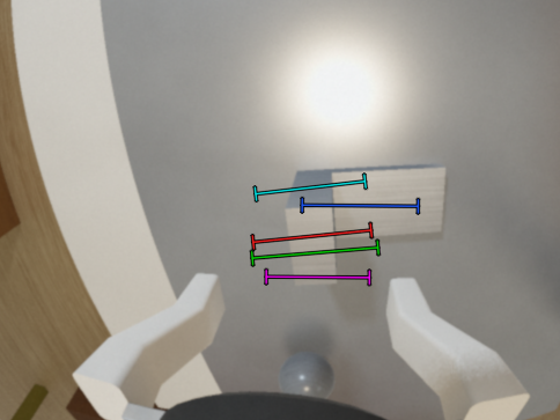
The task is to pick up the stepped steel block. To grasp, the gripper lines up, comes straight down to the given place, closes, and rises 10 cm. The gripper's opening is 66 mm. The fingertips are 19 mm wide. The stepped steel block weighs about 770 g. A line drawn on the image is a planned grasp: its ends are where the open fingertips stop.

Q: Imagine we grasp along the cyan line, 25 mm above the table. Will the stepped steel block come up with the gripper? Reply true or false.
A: true
